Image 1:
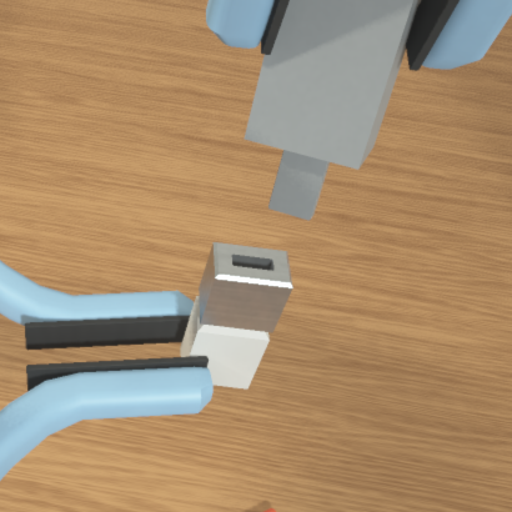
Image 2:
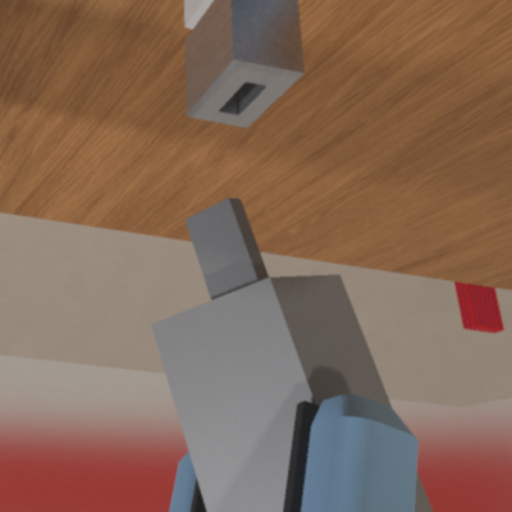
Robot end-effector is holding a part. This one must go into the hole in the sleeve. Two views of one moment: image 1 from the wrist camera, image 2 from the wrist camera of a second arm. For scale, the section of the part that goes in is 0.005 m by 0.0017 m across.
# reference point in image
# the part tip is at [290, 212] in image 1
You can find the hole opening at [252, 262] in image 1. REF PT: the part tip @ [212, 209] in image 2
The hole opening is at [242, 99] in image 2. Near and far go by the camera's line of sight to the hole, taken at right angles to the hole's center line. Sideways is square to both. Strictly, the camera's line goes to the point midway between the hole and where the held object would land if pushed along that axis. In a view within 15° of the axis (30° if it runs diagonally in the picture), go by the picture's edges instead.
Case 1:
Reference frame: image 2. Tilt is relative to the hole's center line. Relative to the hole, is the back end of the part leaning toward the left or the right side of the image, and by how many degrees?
Toward the right side, 16 degrees
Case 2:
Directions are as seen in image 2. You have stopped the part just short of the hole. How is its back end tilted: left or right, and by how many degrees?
Right, 16°
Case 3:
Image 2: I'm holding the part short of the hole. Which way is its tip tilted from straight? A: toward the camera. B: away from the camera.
A
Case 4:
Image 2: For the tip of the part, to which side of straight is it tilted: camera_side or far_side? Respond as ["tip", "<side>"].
["tip", "camera_side"]
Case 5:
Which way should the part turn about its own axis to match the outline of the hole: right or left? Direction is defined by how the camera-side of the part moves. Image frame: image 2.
left
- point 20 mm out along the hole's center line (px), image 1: [301, 133]
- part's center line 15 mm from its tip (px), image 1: [328, 81]
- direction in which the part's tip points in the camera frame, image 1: [-0.13, 0.86, 0.49]
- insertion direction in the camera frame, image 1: [-0.09, 0.66, 0.74]
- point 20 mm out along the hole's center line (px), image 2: [252, 308]
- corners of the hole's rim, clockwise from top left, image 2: [245, 81], [267, 85], [238, 115], [218, 111]
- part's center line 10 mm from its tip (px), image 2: [250, 319]
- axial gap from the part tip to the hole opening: 11.1 mm
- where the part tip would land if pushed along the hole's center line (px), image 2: [209, 100]
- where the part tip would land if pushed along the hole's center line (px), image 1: [264, 278]
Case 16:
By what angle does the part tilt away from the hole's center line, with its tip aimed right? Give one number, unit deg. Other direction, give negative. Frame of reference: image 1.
5
